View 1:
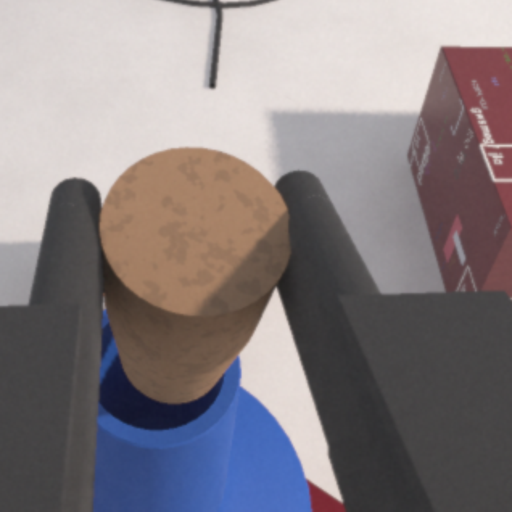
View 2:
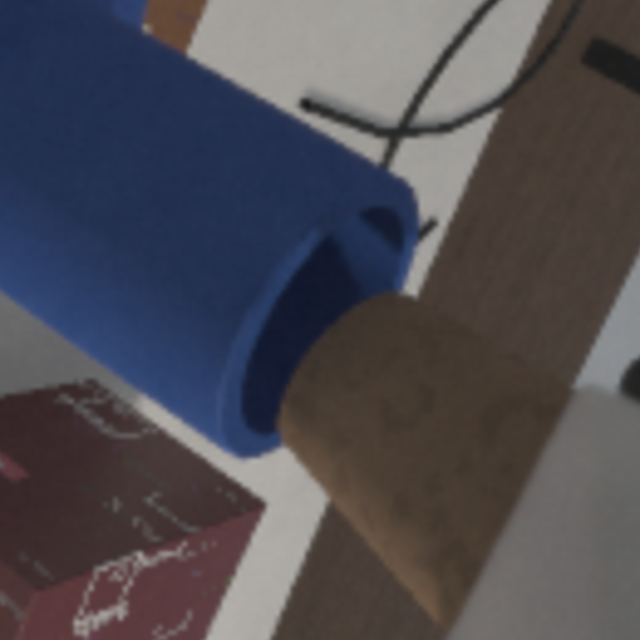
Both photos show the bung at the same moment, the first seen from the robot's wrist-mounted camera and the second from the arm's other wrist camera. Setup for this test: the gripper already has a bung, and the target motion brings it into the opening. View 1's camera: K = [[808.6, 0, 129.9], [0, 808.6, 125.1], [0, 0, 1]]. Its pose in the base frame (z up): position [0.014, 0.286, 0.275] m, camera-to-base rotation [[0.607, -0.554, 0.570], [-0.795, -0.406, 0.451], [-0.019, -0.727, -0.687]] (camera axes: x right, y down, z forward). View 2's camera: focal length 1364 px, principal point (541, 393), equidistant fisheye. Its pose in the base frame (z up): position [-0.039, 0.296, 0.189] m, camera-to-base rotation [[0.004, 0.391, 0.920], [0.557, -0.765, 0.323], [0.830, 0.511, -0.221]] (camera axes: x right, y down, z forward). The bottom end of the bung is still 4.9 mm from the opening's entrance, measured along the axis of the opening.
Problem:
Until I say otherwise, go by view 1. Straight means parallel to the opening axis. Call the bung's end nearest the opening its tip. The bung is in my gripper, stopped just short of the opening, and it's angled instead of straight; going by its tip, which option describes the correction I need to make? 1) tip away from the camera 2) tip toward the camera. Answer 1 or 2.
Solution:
2

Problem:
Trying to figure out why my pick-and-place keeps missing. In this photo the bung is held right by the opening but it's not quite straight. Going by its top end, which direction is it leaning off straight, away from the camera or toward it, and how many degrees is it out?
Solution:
Toward the camera, 10°
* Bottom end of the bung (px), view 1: (172, 350)
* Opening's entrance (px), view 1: (155, 364)
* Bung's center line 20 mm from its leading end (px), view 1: (181, 304)
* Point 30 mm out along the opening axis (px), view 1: (156, 266)
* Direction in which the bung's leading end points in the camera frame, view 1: [-0.03, 0.60, 0.80]
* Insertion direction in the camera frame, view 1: [0.02, 0.73, 0.69]
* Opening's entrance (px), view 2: (325, 322)
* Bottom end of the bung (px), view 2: (352, 374)
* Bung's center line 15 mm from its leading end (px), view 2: (464, 466)
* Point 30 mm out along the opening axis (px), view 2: (586, 486)
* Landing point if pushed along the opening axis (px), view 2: (313, 349)
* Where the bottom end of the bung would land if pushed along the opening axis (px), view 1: (172, 364)

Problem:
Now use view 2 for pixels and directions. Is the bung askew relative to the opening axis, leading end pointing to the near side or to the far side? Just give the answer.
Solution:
Far side

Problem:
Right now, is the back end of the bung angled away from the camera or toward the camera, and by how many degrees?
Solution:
Toward the camera, 8 degrees
